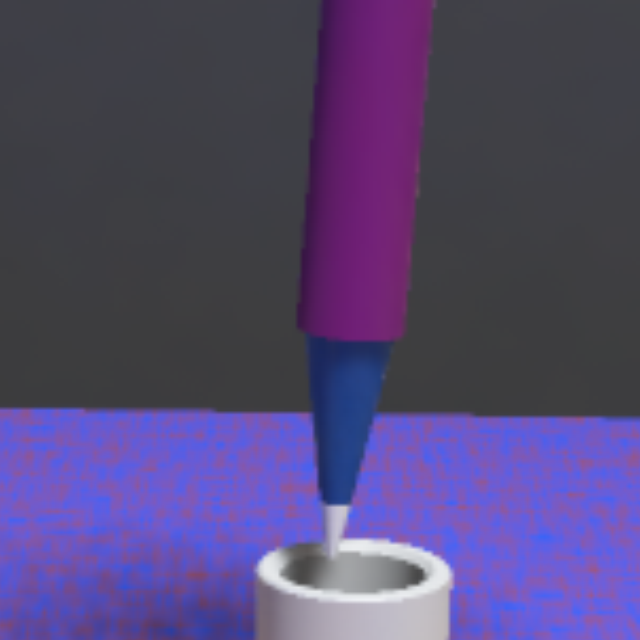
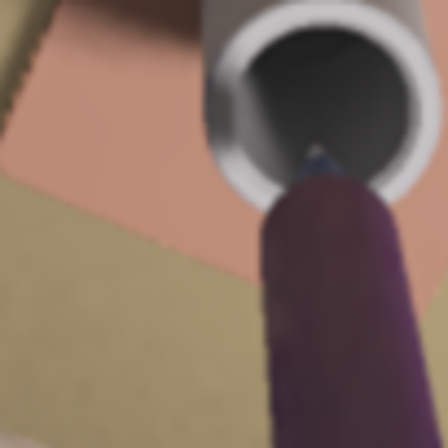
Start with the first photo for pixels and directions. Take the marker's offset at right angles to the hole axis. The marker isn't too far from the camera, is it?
No, it isn't.
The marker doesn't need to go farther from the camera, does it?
Yes, it does.
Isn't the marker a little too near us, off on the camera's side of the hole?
Yes
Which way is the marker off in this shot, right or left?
It's off to the left.
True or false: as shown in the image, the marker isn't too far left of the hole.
False
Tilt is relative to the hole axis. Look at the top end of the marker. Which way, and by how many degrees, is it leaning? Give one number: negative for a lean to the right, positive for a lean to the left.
-3°
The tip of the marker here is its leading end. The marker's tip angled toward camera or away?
toward
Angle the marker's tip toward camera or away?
away
